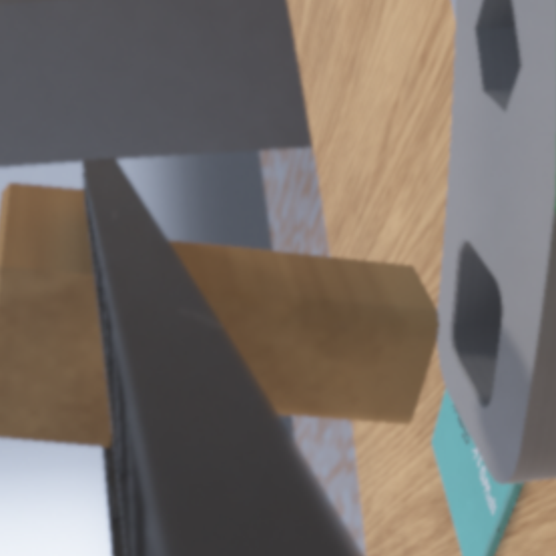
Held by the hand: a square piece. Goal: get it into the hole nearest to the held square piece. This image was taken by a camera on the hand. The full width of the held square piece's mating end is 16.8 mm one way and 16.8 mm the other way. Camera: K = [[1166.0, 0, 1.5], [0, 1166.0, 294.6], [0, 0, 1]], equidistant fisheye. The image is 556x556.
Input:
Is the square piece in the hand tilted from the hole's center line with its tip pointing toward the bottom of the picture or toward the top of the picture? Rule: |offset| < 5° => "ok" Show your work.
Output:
Tip at (409, 343)
50 mm back along its center line: (28, 308)
If it were straight, that would be at (27, 370)
The difference has a component of 61.2 px toward the top of the picture
At about 7.89 px/mm, that's 61.2 / 7.89 = 7.8 mm
Its tail end leans asin(7.8 / 50) = 9° that way, so its tip points toward the bottom of the picture
Final answer: Down
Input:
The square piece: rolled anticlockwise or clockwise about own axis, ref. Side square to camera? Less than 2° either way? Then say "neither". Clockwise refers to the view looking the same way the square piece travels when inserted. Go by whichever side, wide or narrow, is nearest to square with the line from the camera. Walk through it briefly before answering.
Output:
Across its tip, its midline runs from (393, 397) to (425, 287)
Square to the camera, that would run from (402, 407) to (414, 279)
So it's rolled about 30° clockwise
Final answer: Clockwise
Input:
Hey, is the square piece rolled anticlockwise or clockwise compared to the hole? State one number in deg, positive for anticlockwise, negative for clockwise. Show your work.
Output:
Across its tip, its midline runs from (393, 397) to (425, 287)
Matched to the hole, that would run from (393, 397) to (424, 286)
So it's rolled about 1° clockwise
Final answer: -1
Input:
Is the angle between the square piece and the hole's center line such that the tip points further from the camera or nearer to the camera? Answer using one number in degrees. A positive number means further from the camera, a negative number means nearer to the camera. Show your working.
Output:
If it were straight, the square piece would be seen about 75° from end-on
It's seen about 70° from end-on
Its tail end leans 75 - 70 = 5° nearer to the camera, so its tip points further from the camera
Final answer: 5
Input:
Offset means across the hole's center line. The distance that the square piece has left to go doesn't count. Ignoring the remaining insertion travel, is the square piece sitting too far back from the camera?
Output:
No.
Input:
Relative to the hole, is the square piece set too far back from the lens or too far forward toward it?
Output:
Too far forward toward the lens, 3.9 mm.
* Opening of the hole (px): (474, 322)
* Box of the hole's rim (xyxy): [449, 231, 504, 416]
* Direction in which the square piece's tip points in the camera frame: [1.00, 0.09, -0.01]
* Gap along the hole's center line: 10.7 mm
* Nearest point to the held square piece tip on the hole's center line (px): (400, 327)
